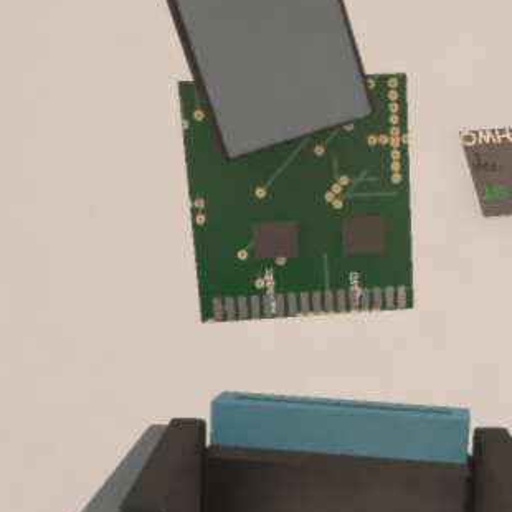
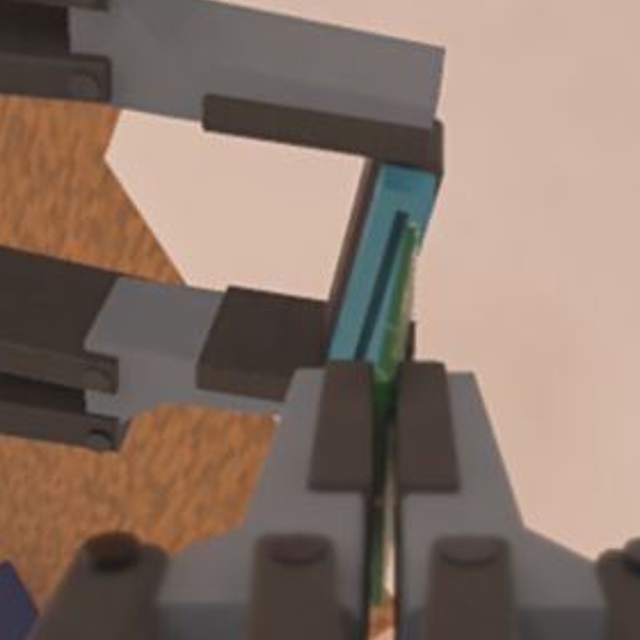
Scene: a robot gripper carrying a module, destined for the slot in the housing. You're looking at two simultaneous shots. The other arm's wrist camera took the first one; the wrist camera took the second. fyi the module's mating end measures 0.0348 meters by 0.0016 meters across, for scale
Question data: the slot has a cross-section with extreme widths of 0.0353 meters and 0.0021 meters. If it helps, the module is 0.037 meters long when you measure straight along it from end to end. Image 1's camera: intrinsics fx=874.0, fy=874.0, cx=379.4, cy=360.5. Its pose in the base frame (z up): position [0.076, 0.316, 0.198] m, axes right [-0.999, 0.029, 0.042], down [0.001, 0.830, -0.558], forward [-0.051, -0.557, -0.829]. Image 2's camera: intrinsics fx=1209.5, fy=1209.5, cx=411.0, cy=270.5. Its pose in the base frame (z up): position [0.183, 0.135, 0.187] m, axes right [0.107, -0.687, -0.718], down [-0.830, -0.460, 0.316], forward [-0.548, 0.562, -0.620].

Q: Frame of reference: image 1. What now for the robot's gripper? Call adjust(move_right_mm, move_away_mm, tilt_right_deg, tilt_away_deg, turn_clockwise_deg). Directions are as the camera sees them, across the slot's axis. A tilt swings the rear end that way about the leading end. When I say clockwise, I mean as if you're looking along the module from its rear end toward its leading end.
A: adjust(6.0, -4.9, 6, 5, 13)
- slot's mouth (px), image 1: (342, 405)
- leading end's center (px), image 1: (308, 315)
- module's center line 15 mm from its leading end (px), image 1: (302, 223)
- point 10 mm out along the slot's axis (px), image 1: (344, 344)
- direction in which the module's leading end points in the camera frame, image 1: [0.04, 0.96, 0.27]
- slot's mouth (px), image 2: (375, 302)
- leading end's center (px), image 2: (408, 330)
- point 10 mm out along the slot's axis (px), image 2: (372, 343)
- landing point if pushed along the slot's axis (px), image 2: (410, 274)
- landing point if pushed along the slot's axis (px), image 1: (305, 396)
